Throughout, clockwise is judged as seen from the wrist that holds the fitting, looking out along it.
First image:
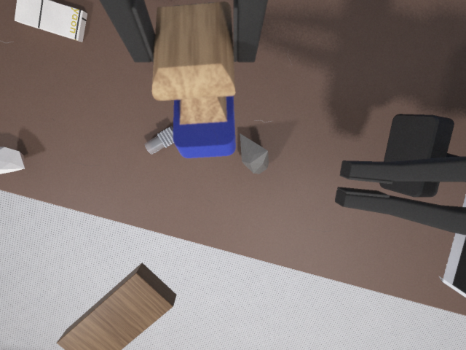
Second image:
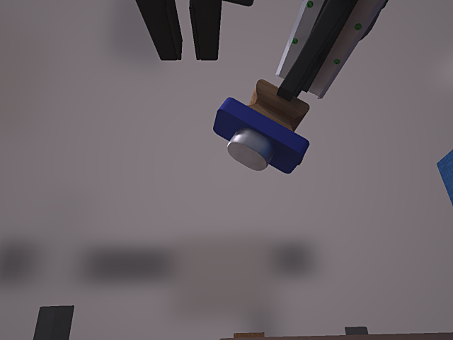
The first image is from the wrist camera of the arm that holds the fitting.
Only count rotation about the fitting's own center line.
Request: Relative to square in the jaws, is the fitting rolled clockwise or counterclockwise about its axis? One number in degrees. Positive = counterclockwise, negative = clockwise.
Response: 2

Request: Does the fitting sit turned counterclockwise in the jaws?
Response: Yes
